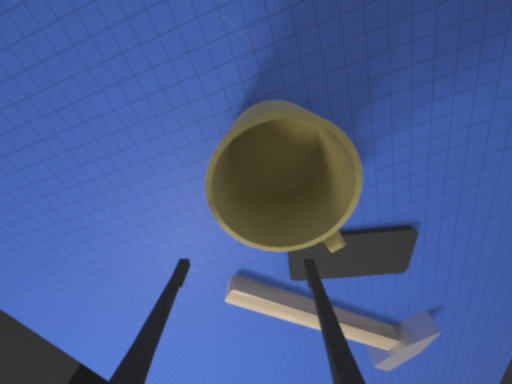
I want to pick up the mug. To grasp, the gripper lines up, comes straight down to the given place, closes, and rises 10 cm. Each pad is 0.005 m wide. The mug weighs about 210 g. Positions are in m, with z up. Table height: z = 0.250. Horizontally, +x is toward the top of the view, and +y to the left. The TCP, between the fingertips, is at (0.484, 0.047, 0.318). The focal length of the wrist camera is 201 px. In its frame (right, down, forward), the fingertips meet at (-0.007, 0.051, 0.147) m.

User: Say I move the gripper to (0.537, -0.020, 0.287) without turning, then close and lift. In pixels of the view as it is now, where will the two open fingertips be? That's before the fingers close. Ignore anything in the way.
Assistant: (280, 180) and (393, 179)

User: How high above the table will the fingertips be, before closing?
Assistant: 0.037 m

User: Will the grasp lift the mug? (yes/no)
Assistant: yes

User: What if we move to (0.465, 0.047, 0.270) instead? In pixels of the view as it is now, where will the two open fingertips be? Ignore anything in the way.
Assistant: (207, 238) and (291, 238)

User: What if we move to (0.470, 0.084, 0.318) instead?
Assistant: (144, 274) and (252, 274)

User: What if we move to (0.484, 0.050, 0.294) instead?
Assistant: (195, 239) and (293, 239)

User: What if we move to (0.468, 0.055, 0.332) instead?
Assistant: (176, 293) and (293, 294)

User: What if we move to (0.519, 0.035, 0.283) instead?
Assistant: (211, 197) and (314, 197)

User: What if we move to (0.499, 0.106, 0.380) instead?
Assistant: (7, 345) and (197, 347)

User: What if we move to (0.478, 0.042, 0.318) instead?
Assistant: (198, 267) and (309, 268)

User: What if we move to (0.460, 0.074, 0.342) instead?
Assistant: (144, 313) and (265, 314)
